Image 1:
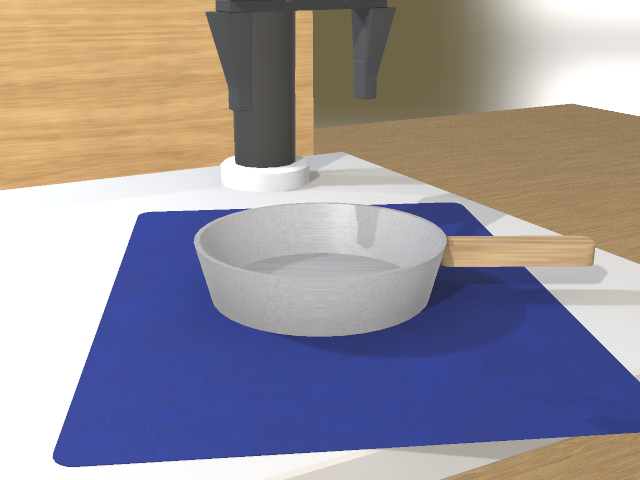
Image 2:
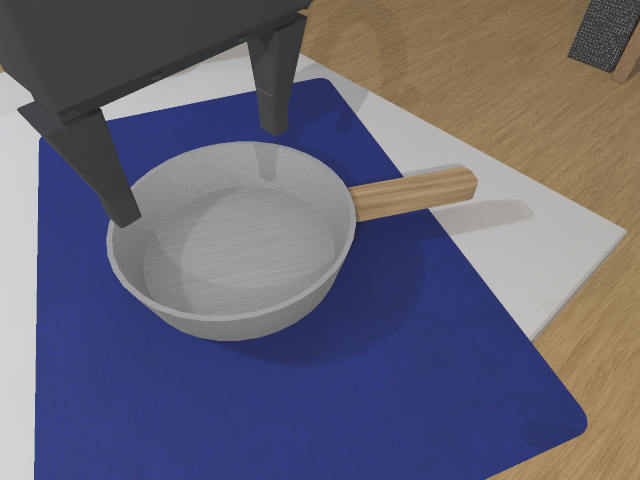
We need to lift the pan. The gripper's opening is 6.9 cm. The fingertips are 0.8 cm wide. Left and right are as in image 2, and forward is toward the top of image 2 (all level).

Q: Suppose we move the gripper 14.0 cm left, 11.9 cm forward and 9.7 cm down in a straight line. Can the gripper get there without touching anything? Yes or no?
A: Yes
